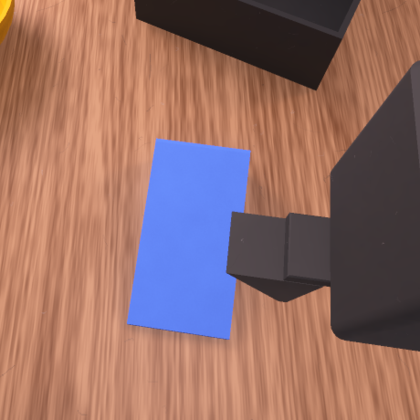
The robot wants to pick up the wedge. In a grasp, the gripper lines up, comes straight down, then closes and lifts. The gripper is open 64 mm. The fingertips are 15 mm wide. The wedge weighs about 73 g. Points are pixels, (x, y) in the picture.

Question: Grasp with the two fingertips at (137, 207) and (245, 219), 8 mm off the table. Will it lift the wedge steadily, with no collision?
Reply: Yes.
